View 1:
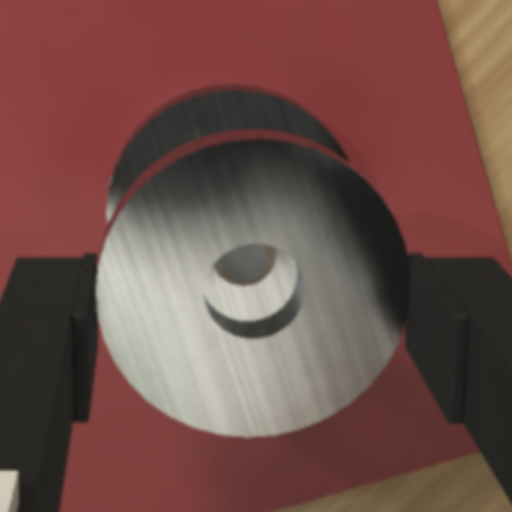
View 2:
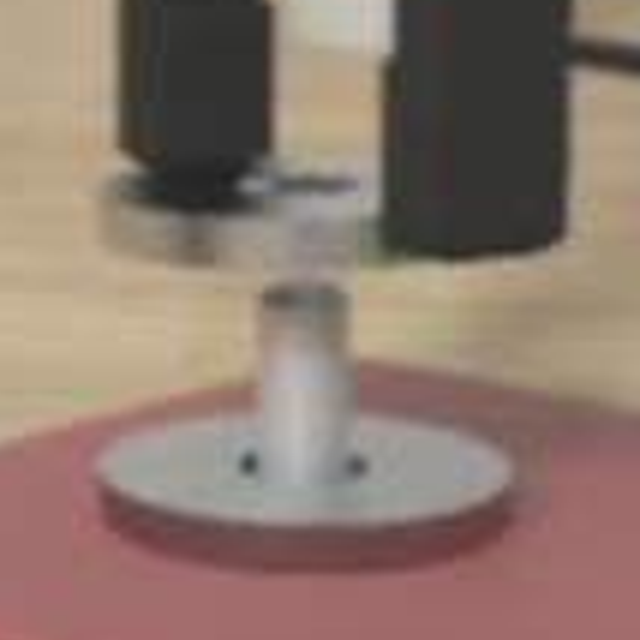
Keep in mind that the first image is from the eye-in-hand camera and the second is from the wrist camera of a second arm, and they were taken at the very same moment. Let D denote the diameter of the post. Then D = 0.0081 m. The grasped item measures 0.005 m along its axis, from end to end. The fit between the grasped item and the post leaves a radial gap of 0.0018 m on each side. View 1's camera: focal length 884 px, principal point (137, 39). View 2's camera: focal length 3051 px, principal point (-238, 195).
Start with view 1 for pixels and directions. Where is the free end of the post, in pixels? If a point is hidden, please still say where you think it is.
(244, 259)

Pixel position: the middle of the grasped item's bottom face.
(248, 275)

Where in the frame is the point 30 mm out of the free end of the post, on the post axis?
(278, 390)

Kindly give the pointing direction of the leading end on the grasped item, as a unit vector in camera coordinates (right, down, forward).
[-0.02, -0.15, 0.99]

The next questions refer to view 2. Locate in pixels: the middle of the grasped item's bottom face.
(304, 235)

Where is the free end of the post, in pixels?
(303, 285)

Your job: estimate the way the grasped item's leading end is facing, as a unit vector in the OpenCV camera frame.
[0.04, 0.99, 0.15]

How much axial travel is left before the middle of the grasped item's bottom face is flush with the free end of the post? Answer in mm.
4.5 mm

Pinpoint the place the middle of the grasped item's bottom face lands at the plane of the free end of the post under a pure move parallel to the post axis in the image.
(304, 285)

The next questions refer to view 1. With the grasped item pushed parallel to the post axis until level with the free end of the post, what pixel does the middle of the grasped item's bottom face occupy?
(244, 260)

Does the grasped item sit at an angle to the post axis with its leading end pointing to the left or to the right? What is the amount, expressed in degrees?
2° left
